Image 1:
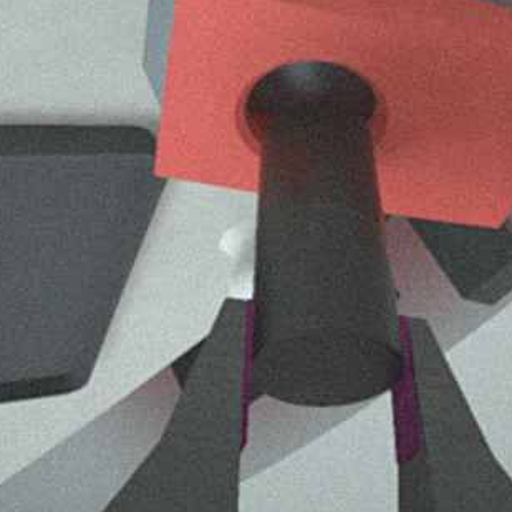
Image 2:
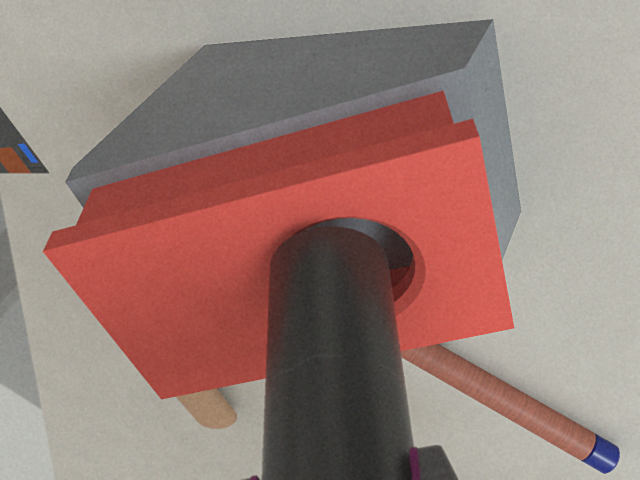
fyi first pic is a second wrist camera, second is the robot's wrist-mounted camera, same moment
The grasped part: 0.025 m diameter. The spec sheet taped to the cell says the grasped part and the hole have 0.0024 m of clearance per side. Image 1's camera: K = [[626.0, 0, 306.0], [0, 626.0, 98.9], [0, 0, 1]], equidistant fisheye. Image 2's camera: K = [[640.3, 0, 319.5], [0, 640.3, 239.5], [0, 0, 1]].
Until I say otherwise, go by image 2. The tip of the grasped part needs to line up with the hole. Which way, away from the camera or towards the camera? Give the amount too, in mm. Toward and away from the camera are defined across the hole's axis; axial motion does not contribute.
away, 4.8 mm
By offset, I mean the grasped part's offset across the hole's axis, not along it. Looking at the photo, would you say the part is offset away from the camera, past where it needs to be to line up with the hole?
No
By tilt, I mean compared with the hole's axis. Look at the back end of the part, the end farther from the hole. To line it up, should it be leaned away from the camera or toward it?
Toward it
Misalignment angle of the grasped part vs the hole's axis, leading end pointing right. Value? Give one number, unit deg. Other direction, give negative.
-1
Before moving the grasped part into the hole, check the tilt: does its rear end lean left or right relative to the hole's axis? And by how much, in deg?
right, 1°
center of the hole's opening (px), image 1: (311, 120)
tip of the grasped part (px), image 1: (316, 147)
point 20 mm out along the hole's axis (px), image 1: (311, 189)
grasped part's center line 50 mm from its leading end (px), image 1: (325, 340)
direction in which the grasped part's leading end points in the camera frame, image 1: [-0.02, -0.58, 0.81]
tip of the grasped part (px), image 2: (329, 269)
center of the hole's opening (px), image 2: (348, 277)
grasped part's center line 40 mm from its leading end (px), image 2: (338, 446)
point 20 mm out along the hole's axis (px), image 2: (351, 348)
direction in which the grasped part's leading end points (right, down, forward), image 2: [-0.03, -0.71, 0.71]
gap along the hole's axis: 2.4 mm
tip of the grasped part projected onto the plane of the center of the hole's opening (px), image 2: (328, 261)
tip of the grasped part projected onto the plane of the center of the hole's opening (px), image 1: (316, 140)
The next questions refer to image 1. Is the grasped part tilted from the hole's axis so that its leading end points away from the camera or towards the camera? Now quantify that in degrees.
away, 5°
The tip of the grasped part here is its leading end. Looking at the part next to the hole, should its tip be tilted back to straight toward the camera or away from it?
Its tip should be tilted back toward the camera.
